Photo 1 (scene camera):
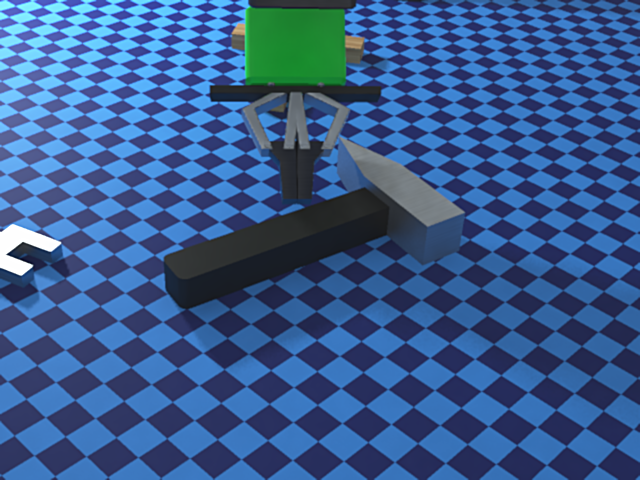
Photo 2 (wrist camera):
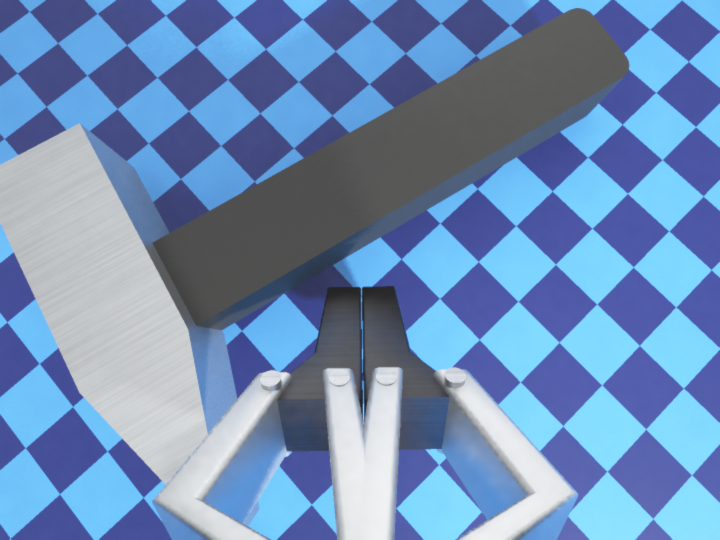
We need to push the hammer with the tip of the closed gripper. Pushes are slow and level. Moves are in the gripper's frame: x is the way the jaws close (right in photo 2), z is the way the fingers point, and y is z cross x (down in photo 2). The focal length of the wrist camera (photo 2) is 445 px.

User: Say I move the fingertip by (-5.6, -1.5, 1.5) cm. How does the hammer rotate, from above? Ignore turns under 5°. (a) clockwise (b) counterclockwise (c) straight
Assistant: b
